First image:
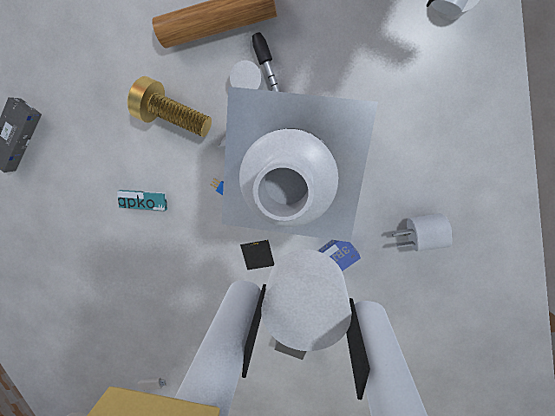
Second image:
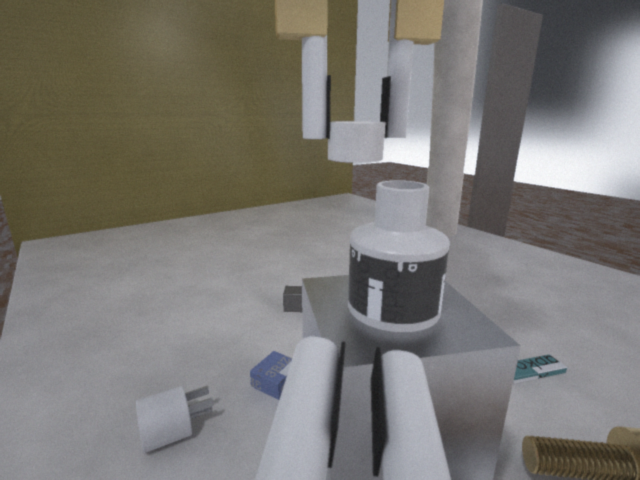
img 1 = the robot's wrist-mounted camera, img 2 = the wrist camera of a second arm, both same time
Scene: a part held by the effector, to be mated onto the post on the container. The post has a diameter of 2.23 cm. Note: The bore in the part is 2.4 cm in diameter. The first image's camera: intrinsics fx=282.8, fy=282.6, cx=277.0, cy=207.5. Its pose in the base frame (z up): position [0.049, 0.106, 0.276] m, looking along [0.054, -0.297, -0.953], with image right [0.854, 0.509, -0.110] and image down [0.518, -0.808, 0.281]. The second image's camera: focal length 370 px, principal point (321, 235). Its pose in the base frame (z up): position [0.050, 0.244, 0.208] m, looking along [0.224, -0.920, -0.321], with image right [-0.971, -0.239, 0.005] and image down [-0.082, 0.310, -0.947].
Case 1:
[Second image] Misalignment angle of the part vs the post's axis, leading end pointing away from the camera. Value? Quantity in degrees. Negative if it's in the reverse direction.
0
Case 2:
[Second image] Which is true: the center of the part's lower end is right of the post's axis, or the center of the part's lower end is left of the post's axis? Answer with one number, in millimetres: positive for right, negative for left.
-22.3
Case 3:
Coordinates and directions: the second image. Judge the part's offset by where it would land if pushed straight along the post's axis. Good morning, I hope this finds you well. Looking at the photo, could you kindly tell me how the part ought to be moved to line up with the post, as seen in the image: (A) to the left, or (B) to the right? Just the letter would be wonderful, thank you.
B
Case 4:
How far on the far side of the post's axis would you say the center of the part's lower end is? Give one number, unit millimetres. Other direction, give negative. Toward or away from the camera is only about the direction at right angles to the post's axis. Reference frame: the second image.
24.8
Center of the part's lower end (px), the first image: (306, 283)
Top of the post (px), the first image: (282, 192)
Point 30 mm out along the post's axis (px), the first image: (272, 219)
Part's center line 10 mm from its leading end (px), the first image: (305, 299)
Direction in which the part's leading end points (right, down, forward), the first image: [0.11, -0.28, 0.95]
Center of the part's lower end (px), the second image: (355, 159)
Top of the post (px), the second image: (402, 184)
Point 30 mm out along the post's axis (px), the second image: (408, 111)
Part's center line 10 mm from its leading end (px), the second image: (356, 138)
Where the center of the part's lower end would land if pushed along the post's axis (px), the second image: (354, 174)
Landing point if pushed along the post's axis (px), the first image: (306, 273)
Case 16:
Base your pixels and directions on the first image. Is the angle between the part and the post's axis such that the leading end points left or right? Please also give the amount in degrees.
0°
